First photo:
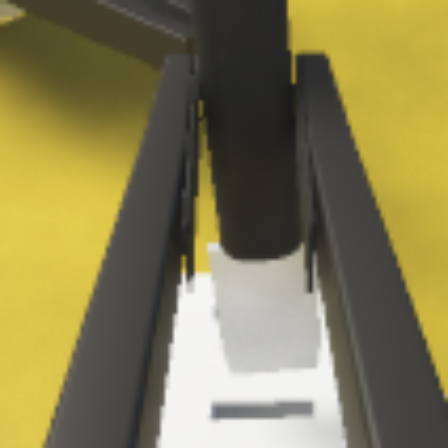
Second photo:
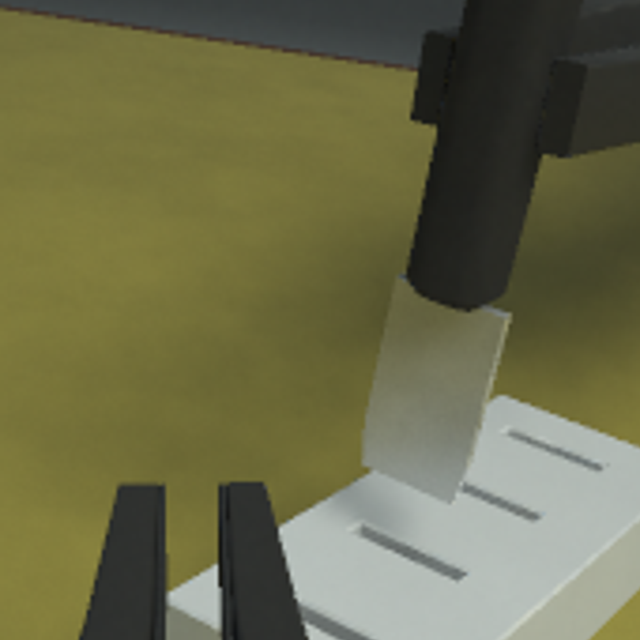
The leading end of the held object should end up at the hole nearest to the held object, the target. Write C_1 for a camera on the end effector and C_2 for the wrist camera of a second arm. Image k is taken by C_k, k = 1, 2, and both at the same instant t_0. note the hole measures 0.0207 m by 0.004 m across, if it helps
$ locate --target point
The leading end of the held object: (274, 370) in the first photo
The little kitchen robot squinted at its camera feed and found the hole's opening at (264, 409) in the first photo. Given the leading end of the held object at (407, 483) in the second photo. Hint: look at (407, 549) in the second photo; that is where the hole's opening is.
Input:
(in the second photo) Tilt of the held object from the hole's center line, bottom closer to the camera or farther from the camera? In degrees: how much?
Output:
farther, 2 degrees
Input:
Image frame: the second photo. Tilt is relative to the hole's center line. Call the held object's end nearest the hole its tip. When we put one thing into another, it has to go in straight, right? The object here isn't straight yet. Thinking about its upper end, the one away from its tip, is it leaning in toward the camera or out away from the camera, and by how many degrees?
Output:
In toward the camera, 2 degrees.
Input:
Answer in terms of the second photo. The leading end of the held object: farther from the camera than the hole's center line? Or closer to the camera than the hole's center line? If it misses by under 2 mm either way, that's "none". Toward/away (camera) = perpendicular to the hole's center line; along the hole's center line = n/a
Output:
none
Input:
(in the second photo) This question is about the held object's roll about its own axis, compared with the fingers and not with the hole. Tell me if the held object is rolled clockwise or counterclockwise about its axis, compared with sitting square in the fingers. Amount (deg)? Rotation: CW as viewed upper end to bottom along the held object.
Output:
counterclockwise, 2 degrees
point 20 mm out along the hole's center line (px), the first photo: (260, 345)
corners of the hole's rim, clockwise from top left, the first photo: (213, 403), (314, 399), (315, 414), (213, 418)
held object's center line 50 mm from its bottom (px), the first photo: (254, 166)
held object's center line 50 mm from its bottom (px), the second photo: (478, 189)
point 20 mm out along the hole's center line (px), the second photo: (430, 443)
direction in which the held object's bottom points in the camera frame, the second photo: [-0.13, 0.83, 0.54]
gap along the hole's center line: 11.9 mm
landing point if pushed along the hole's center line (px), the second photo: (394, 544)
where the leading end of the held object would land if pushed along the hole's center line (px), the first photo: (275, 406)
